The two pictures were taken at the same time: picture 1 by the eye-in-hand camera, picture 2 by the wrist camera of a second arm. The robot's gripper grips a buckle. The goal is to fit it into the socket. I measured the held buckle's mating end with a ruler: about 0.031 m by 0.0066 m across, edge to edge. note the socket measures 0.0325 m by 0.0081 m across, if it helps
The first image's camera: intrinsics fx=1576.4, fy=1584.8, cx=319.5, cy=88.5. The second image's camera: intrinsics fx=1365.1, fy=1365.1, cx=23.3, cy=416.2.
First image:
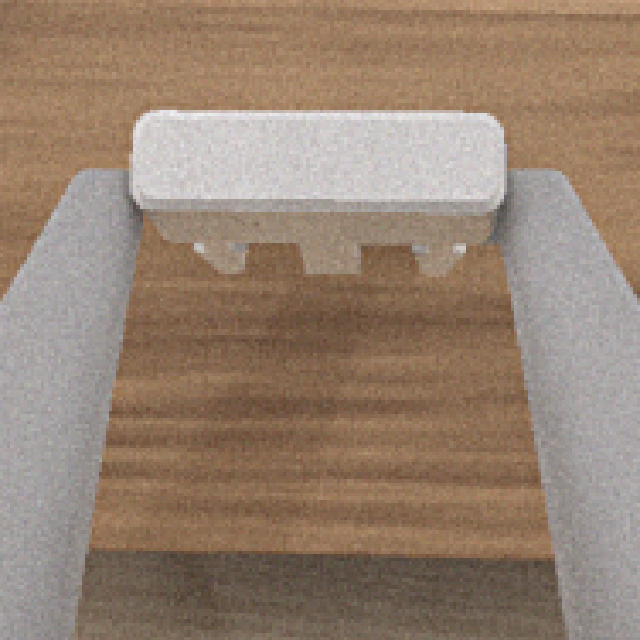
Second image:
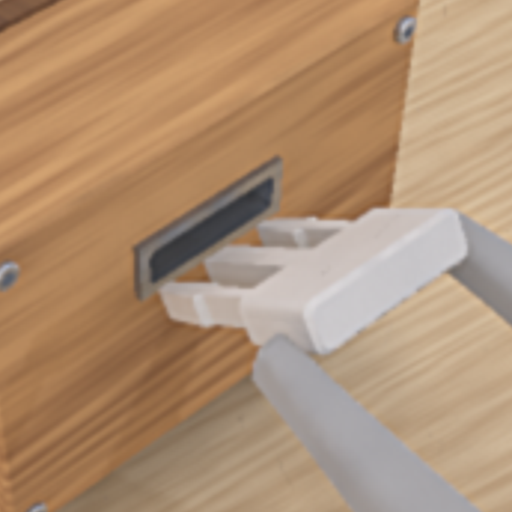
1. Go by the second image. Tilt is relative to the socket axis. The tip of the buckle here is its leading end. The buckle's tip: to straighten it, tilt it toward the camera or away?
Toward, by 26°.
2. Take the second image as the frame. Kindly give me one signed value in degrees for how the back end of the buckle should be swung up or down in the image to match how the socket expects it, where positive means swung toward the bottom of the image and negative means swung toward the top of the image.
+17°
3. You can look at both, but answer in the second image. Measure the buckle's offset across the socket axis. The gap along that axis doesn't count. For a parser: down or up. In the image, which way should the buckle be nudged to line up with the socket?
up
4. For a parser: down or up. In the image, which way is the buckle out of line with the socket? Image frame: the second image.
down
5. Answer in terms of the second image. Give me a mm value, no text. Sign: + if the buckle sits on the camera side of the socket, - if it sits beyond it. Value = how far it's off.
-3
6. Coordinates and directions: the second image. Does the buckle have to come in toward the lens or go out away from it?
in
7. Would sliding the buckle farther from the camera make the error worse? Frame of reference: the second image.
Yes
